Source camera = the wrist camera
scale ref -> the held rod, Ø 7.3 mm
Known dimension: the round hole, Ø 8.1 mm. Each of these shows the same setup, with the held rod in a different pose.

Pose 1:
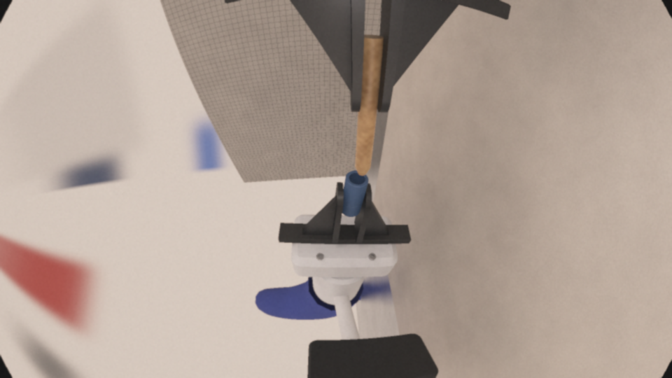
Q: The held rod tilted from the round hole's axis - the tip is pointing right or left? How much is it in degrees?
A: right, 6°
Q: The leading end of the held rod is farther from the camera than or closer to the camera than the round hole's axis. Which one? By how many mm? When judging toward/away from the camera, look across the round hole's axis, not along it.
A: farther, 0.4 mm
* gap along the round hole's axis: 4.0 mm

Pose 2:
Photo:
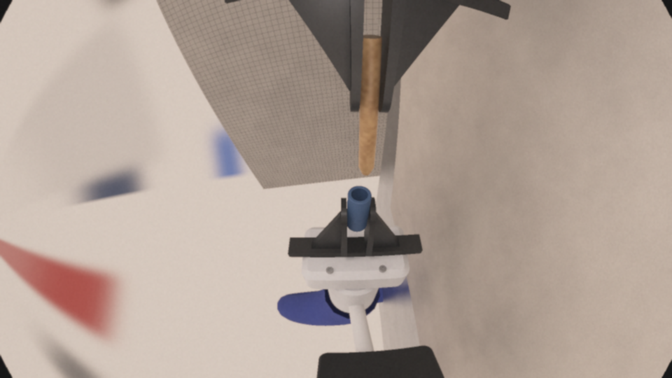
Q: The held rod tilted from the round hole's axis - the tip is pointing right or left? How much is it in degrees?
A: right, 2°
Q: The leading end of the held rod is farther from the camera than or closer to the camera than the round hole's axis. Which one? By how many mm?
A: farther, 8.4 mm
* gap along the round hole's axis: 6.6 mm

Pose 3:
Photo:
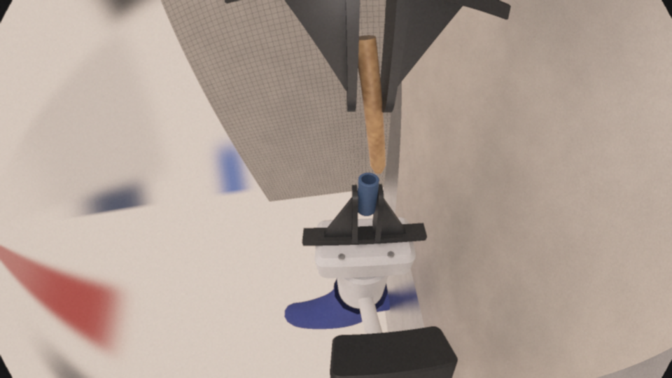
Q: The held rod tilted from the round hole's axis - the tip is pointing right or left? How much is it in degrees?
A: right, 7°
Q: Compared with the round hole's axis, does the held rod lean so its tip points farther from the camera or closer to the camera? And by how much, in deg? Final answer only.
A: farther, 6°
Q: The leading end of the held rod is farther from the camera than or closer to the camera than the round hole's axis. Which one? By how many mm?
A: closer, 7.4 mm
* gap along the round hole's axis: 12.5 mm

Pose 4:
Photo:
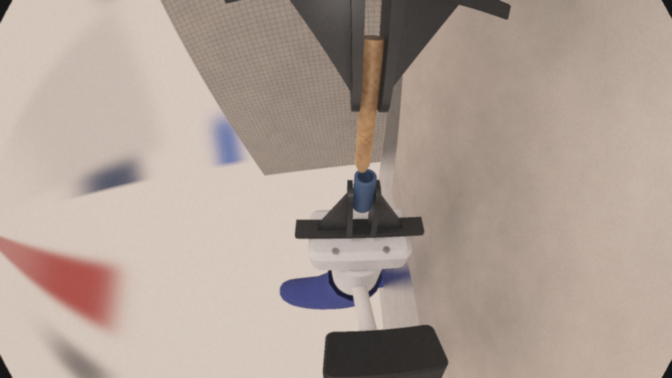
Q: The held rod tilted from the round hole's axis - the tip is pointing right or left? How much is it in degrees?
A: 0°
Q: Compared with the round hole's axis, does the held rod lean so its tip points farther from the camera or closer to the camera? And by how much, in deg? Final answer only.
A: 0°
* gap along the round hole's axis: 4.6 mm

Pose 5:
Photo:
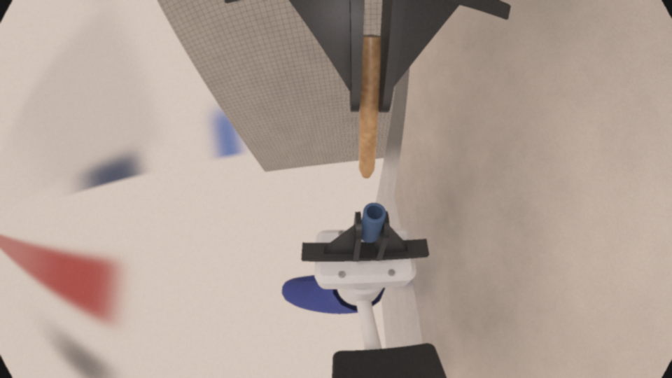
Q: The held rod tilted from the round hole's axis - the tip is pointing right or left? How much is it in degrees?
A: right, 4°
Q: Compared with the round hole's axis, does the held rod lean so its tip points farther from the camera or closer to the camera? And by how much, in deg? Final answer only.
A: closer, 8°
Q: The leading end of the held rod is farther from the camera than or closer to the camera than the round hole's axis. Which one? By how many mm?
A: farther, 10.6 mm
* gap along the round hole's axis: 13.5 mm

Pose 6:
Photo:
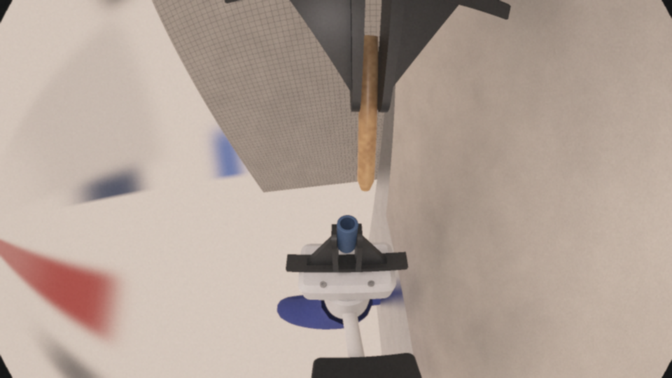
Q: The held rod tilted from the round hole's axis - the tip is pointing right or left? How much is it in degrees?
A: right, 3°
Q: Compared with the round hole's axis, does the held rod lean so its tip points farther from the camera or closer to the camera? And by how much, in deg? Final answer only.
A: closer, 21°
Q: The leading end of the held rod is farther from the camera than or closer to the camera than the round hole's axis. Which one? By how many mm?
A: closer, 0.5 mm
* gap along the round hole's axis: 29.1 mm

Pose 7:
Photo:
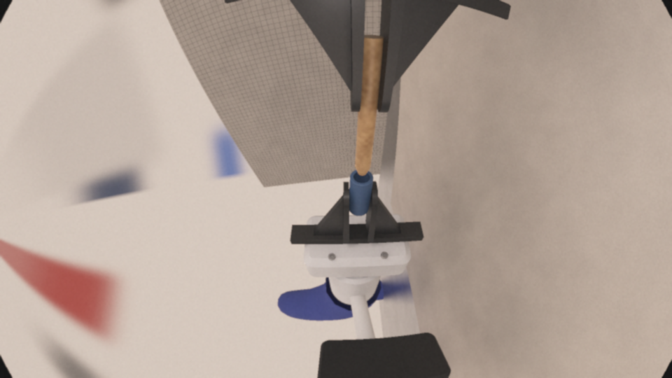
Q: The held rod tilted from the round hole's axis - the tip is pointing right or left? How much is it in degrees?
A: 0°
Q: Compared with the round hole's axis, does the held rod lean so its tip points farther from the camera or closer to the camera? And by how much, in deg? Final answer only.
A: 0°
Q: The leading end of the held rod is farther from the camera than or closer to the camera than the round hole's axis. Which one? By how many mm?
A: 0.0 mm
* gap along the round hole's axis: 2.8 mm
